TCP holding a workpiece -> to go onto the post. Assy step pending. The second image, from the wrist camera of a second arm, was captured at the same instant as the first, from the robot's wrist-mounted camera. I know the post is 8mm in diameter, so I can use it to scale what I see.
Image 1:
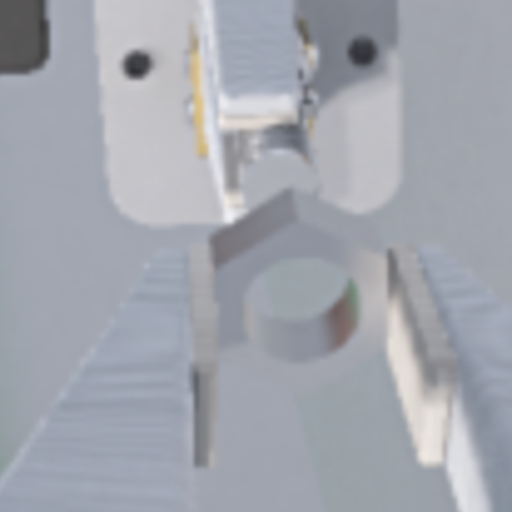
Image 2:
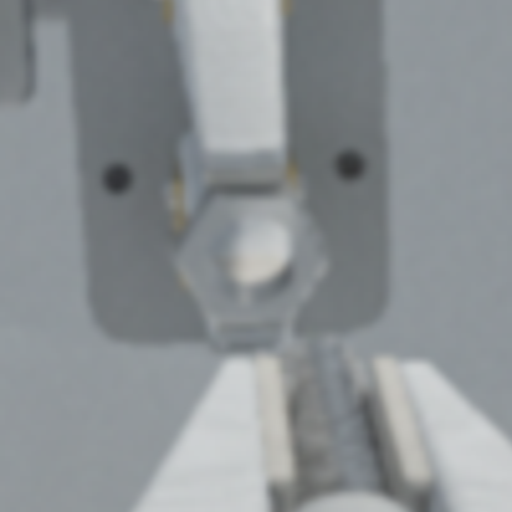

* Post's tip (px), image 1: [279, 187]
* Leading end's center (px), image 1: [294, 271]
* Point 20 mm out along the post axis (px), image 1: [289, 277]
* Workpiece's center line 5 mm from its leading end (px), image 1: [299, 300]
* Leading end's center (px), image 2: [251, 261]
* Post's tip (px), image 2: [314, 380]
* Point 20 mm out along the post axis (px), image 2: [297, 287]
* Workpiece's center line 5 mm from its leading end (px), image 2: [249, 245]
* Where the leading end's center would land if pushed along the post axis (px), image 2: [264, 382]
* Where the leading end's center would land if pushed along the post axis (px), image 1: [279, 150]
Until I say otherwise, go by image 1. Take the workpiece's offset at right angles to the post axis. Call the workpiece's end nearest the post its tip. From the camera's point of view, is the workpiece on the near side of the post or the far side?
The near side.
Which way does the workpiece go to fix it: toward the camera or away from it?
Away from the camera, 3.8 mm.
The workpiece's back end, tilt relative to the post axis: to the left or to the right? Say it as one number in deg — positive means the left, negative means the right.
-2
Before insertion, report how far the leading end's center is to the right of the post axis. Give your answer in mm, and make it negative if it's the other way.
0.4
